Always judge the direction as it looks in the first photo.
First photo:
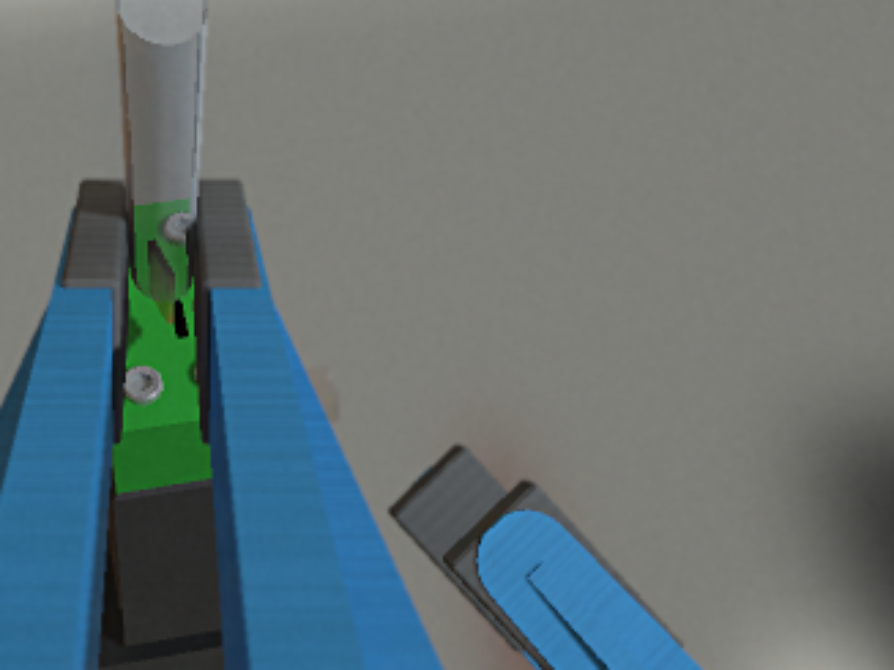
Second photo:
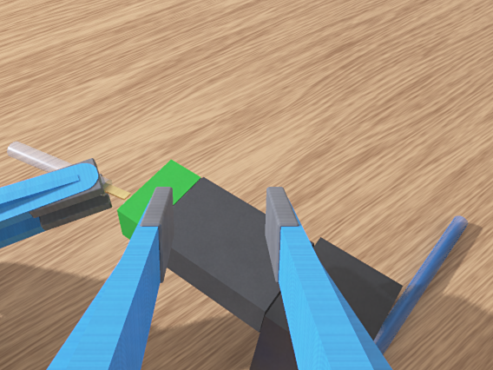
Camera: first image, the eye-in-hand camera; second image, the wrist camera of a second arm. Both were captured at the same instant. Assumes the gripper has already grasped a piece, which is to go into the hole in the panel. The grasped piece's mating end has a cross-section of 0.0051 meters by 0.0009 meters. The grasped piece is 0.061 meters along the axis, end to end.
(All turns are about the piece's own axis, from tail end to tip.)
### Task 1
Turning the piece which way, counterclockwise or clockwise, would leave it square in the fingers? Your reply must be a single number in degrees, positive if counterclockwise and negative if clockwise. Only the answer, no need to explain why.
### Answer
-27

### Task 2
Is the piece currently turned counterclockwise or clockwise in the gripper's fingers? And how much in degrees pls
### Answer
counterclockwise, 27°
